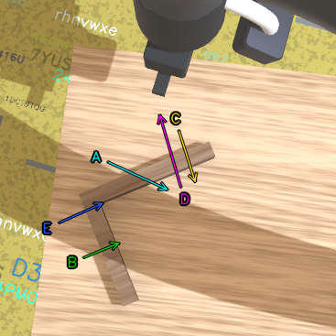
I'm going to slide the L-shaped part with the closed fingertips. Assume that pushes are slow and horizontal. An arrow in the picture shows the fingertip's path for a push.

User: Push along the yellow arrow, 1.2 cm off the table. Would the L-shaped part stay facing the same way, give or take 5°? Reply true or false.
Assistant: false

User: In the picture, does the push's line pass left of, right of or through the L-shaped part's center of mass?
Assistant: Right of it

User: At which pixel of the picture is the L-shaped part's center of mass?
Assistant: [132, 208]
